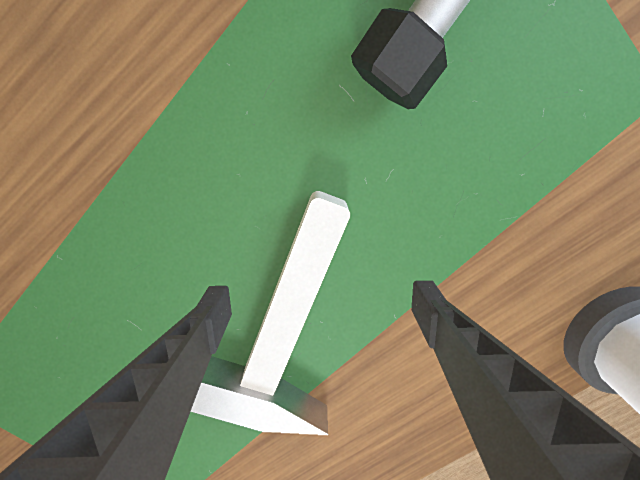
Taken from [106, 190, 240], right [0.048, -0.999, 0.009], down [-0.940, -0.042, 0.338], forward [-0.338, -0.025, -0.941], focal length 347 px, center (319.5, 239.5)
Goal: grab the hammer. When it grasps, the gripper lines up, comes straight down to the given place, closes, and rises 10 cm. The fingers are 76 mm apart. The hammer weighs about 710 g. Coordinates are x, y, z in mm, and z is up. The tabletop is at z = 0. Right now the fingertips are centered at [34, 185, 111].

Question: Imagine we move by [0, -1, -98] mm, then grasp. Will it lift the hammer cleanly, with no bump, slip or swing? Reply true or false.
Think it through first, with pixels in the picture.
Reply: Open fingertips: [265, 229] and [376, 226]
Their height above the table: 14 mm
Way in: clear.
The fingers overlap it by 9 mm from their tips.
Width at the pads: 34 mm
Once gripped, the pads press on it about 20° from head-on.
Weight: about 710 g
Center of mass: [251, 388], 148 mm horizontally from the middle of where it's gripped
That's more twist than the pads can resist.
Answer: false
